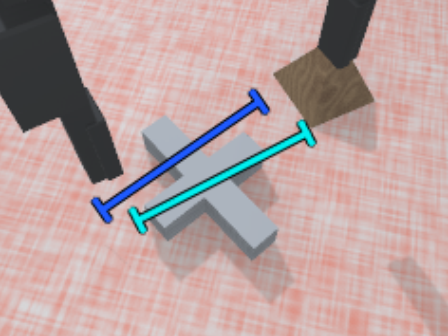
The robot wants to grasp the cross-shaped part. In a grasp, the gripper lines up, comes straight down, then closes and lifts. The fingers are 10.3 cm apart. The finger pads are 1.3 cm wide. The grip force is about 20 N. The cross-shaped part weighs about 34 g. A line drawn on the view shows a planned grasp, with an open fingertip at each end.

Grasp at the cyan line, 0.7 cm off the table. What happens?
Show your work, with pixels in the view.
Open fingertips: [137, 220] and [306, 133]
Way in: clear.
The fingers overlap it by 1.0 cm from their tips.
Width at the pads: 6.6 cm
Once gripped, the pads press on it head-on.
Weight: about 34 g
Center of mass: [206, 185], 0.1 cm horizontally from the middle of where it's gripped
The pads can hold that.
Answer: It's held firmly, and lifts cleanly.
